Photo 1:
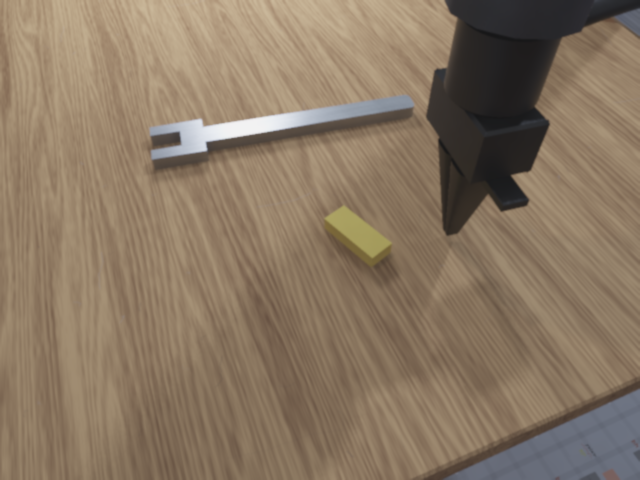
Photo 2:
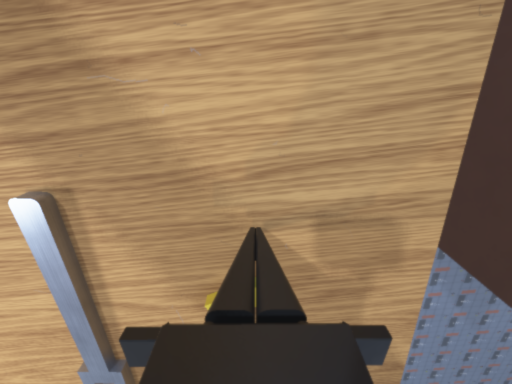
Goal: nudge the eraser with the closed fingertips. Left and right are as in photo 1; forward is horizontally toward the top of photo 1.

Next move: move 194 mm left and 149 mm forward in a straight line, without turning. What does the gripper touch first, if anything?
The wrench
